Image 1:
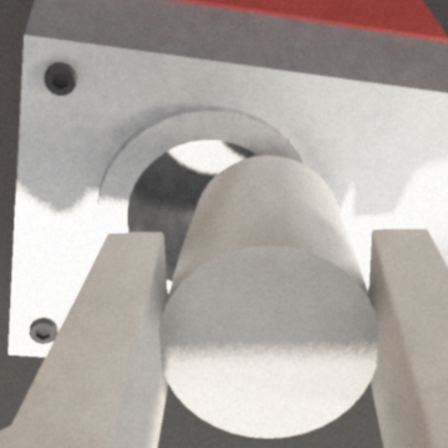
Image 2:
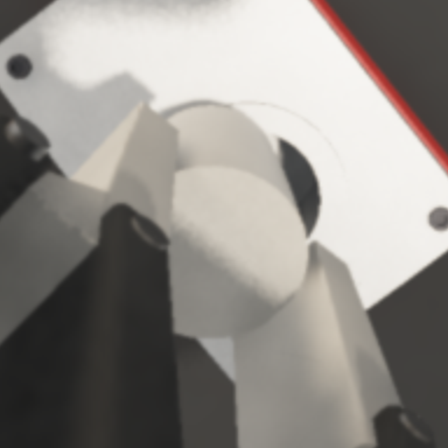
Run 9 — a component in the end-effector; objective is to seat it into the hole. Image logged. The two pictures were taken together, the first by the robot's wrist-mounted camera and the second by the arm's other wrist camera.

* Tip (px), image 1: [267, 225]
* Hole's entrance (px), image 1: [207, 217]
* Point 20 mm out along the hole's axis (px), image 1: [222, 275]
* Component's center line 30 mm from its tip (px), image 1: [268, 314]
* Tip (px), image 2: [210, 168]
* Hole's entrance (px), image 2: [248, 200]
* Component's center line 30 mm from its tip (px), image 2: [210, 233]
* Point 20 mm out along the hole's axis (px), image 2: [242, 227]
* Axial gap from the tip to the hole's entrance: 3.4 mm
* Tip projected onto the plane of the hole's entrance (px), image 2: [211, 164]
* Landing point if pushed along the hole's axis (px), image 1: [263, 216]
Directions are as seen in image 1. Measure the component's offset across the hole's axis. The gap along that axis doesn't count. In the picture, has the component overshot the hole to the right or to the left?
It has overshot to the right.
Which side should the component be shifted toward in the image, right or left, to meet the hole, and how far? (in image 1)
Left, 8.7 mm
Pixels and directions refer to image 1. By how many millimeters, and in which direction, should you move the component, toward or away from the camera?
2.8 mm toward the camera
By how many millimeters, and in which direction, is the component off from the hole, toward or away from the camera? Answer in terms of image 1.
2.8 mm away from the camera
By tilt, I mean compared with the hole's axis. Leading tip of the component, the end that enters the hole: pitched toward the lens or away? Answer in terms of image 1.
Away
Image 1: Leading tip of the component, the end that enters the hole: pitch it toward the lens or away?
Toward the lens
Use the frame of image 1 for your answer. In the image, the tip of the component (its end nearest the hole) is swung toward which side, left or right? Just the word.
right
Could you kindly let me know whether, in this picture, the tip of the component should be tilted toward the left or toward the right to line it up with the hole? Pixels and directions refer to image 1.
The tip should be tilted toward the left.
